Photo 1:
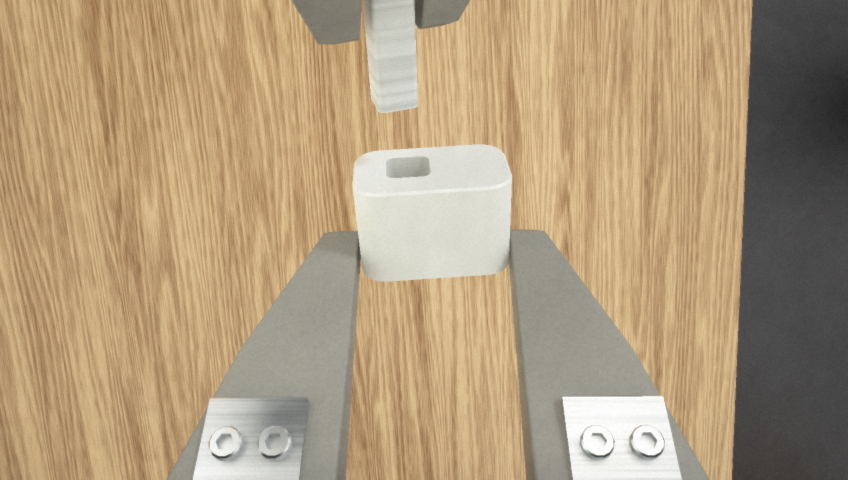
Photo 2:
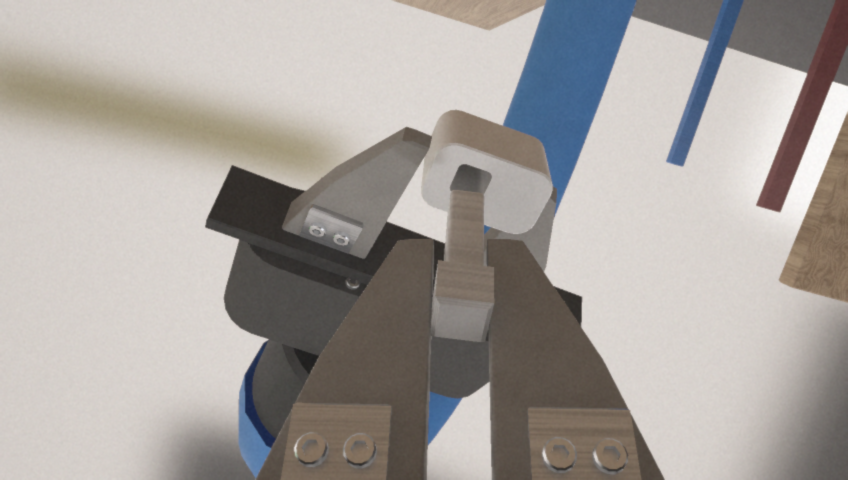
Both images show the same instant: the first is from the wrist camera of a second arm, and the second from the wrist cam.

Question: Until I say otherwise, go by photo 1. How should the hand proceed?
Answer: Tilt the gripped peg's tail end 6 deg away from the camera, pivoting on its tip. Turn it 14 deg clockwise, as seen from its tail end. Move the gripped peg 2 mm right and 1 mm towards the camera. Then guide it straight in.

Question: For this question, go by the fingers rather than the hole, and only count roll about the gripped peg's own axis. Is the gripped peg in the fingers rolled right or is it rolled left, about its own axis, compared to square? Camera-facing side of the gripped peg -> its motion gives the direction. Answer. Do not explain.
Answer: Left
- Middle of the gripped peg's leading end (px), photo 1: (394, 101)
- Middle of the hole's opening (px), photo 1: (407, 166)
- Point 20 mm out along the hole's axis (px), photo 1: (401, 70)
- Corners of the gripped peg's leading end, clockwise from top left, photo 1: (369, 95), (408, 89), (419, 107), (379, 114)
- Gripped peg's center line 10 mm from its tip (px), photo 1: (391, 51)
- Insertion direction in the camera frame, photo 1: [0.04, 0.83, 0.55]
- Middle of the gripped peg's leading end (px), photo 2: (465, 204)
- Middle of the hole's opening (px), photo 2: (470, 182)
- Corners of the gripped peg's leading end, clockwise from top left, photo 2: (451, 189), (485, 193), (479, 220), (446, 215)
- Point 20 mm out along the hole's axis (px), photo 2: (471, 226)
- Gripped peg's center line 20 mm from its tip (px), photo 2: (463, 262)
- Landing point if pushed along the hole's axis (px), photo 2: (465, 176)
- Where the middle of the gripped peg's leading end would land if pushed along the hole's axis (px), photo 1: (398, 164)

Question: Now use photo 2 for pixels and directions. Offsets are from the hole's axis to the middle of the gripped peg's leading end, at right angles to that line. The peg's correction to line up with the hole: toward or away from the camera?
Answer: Away

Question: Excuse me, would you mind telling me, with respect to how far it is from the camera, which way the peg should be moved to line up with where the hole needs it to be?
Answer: Farther from the camera

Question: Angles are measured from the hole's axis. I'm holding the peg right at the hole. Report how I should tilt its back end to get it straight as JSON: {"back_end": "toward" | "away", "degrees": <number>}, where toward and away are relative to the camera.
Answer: {"back_end": "toward", "degrees": 6}

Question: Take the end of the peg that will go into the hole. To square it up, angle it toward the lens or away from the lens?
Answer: Away from the lens

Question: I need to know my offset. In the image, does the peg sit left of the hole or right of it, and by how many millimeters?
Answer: Left of it, 1 mm

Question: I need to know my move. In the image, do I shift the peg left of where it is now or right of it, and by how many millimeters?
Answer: Right of it, 1 mm
